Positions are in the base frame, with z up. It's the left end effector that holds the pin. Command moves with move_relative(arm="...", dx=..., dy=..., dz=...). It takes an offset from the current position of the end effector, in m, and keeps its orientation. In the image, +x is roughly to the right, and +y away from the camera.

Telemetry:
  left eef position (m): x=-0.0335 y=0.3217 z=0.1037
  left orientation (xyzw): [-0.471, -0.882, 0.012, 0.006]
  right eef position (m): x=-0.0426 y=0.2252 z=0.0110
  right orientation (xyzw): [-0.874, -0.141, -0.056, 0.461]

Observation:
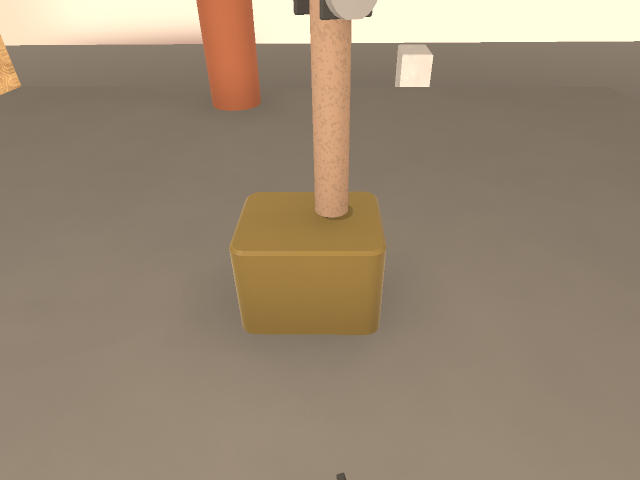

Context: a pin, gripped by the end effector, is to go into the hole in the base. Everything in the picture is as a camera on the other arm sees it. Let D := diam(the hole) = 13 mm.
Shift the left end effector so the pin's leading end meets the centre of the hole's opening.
move_relative(arm="left", dx=0.0018, dy=0.0029, dz=-0.0024)
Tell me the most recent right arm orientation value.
[-0.874, -0.141, -0.056, 0.461]
